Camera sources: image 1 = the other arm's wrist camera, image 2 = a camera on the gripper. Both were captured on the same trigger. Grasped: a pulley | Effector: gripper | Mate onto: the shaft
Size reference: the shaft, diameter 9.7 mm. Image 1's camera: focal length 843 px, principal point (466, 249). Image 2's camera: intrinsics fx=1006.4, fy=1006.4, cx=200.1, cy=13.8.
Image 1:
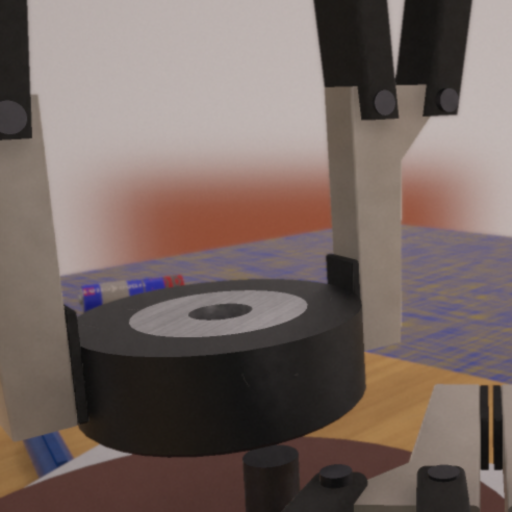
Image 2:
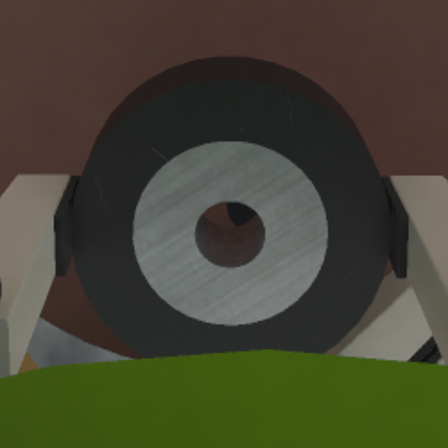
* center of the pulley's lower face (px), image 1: (228, 399)
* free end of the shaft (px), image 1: (270, 455)
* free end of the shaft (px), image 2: (254, 207)
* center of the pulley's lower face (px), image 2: (229, 196)
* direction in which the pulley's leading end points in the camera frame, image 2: [0.02, -0.18, 0.98]
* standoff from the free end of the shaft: 10 mm
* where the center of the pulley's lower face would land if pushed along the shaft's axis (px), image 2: (227, 176)
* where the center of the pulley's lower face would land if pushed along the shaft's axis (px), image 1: (231, 453)
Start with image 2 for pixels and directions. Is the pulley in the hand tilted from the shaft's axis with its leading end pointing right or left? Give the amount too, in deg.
1° right
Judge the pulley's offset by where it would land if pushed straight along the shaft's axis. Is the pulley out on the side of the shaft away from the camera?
No
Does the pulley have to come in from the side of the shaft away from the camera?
No
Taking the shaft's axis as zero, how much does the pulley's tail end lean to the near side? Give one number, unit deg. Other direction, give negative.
0
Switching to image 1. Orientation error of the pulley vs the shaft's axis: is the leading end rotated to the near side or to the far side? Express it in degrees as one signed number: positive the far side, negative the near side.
+1
